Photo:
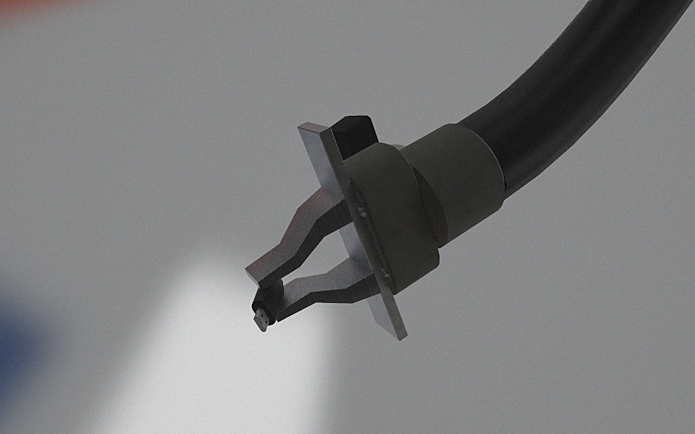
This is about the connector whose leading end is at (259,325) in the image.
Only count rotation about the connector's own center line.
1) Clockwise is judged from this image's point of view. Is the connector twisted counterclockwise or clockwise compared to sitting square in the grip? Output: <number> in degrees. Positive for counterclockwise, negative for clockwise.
6
